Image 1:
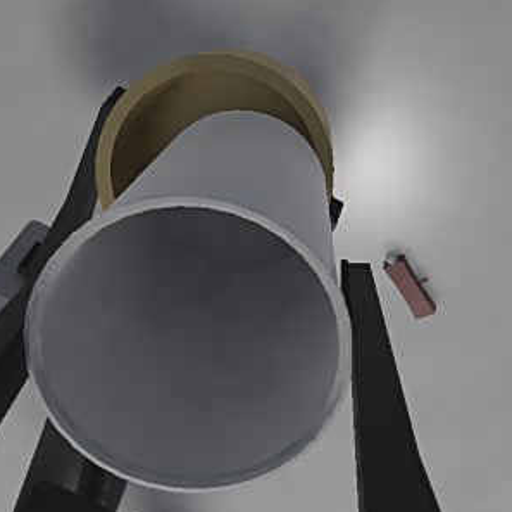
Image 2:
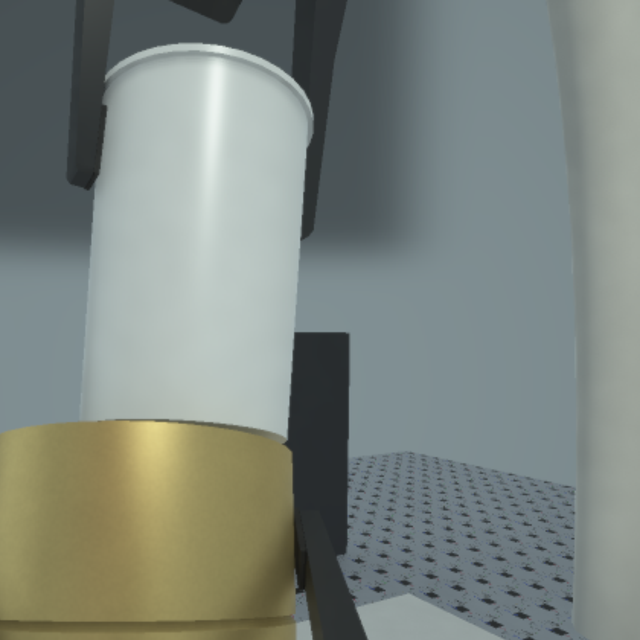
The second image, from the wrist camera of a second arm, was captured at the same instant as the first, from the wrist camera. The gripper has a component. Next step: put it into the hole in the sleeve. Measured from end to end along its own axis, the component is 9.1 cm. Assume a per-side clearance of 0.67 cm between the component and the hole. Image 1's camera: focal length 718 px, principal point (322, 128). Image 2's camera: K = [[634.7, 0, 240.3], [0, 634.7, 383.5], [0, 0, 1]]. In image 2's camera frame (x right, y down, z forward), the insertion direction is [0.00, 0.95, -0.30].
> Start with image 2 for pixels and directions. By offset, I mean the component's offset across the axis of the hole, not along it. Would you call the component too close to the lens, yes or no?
Yes

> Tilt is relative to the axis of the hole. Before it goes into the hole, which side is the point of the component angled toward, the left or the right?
It's angled toward the left.

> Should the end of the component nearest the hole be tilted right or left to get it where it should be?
right

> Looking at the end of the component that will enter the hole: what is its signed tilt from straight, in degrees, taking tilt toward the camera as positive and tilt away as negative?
-5°

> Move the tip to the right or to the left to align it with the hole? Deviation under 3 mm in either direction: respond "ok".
Left

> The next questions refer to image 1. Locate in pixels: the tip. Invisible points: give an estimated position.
(241, 193)

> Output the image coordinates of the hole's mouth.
(214, 174)

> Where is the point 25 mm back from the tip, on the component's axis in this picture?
(231, 223)

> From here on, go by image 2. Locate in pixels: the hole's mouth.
(143, 457)

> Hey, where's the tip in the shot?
(184, 436)

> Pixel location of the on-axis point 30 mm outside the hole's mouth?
(148, 347)

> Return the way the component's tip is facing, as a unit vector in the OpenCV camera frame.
[-0.05, 0.98, -0.22]

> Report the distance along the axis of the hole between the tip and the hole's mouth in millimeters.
5.5 mm

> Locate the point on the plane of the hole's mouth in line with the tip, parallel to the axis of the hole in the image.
(183, 457)

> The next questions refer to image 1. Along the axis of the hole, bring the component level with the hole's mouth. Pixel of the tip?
(243, 189)

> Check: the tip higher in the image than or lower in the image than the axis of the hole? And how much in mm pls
5.0 mm lower

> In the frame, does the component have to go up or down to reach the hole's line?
It has to go up in the frame.
